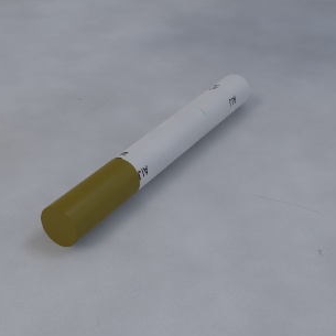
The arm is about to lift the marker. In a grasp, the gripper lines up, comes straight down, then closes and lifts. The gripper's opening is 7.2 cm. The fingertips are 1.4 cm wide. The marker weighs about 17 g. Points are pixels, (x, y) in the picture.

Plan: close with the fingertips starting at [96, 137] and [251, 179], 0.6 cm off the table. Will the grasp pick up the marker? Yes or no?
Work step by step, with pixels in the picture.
Way in: clear.
The fingers overlap it by 1.0 cm from their tips.
Width at the pads: 1.6 cm
Once gripped, the pads press on it head-on.
Weight: about 17 g
Center of mass: [162, 145], 0.5 cm horizontally from the middle of where it's gripped
The pads can hold that.
Answer: Yes
